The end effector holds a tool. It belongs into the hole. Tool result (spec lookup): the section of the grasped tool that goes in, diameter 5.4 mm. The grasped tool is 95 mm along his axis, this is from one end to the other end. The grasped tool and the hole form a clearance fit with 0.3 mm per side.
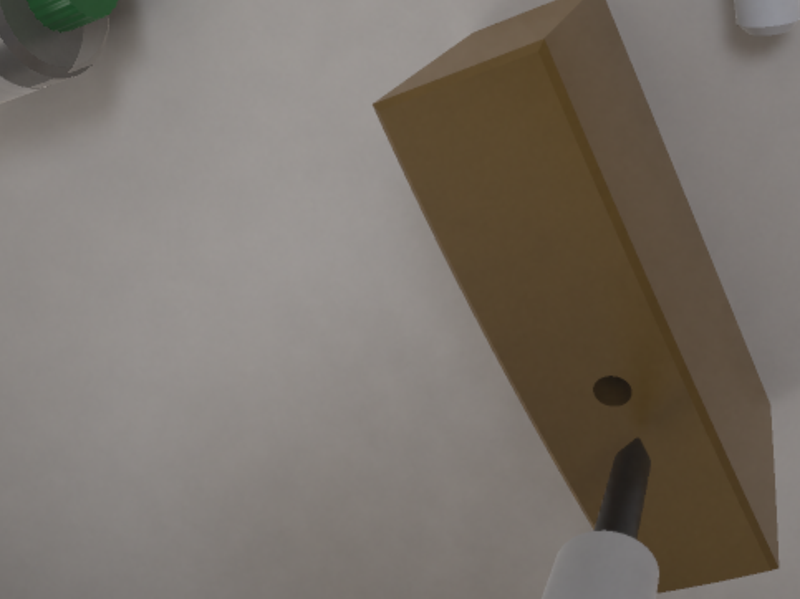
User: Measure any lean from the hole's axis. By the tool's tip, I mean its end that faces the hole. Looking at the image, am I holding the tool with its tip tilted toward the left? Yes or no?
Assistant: No

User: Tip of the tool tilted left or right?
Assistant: Right

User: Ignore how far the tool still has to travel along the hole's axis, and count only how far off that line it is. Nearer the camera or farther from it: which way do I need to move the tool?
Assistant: Nearer the camera.

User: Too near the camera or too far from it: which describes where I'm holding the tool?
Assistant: Too far from it.

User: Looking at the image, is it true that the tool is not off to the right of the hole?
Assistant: No

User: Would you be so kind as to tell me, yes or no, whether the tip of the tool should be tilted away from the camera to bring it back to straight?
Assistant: No

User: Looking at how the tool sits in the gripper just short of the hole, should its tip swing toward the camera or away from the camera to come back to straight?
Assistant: Its tip should swing 14° toward the camera.
